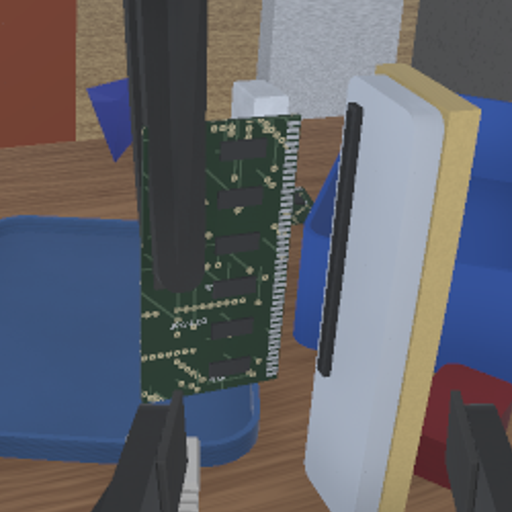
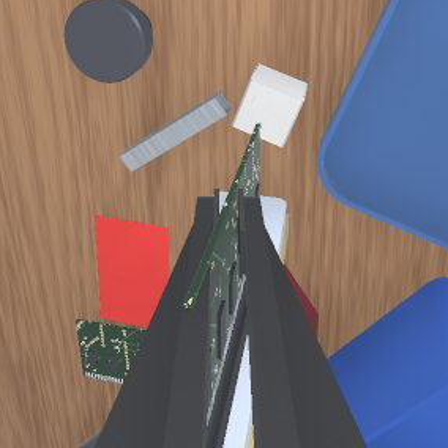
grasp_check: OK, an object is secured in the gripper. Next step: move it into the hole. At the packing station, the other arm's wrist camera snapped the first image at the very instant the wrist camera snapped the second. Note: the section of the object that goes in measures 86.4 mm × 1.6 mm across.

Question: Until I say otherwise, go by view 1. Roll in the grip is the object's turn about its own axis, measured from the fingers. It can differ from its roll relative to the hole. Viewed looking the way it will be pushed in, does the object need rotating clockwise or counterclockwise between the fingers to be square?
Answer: counterclockwise
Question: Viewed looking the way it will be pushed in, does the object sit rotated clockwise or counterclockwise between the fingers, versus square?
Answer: clockwise
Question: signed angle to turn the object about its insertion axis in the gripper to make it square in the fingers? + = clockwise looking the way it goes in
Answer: -12°
